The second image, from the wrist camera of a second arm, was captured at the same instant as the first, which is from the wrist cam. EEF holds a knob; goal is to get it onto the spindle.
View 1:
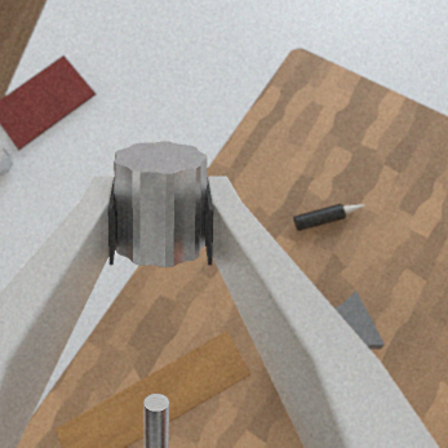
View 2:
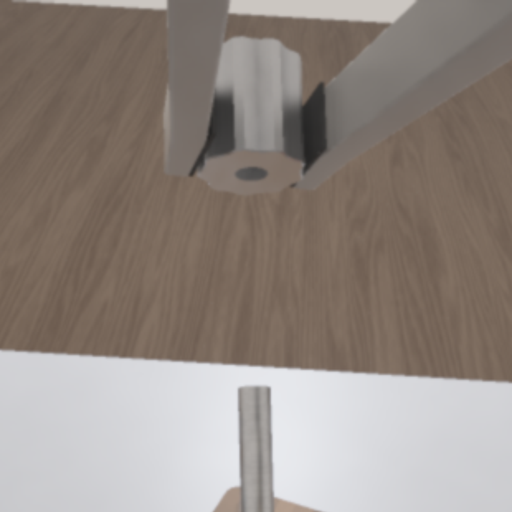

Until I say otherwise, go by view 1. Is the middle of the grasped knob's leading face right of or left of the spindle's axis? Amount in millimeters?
Right, 0.9 mm
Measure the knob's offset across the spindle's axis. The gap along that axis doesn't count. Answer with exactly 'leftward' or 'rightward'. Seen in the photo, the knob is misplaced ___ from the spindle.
rightward
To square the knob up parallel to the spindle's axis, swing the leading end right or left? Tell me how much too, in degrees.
0 degrees
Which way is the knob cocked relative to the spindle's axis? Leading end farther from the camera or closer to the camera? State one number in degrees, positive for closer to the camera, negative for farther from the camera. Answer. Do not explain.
0
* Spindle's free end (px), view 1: [156, 402]
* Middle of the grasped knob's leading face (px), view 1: [160, 245]
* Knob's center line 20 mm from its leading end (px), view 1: [160, 171]
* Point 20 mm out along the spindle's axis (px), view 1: [156, 337]
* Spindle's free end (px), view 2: [254, 388]
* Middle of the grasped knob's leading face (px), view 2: [251, 174]
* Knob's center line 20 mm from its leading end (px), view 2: [249, 84]
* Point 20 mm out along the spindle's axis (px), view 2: [251, 292]
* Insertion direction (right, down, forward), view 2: [0.03, 0.99, -0.11]
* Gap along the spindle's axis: 46.1 mm
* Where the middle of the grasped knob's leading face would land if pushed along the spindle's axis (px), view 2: [257, 389]
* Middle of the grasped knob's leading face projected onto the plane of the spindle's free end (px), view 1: [160, 400]
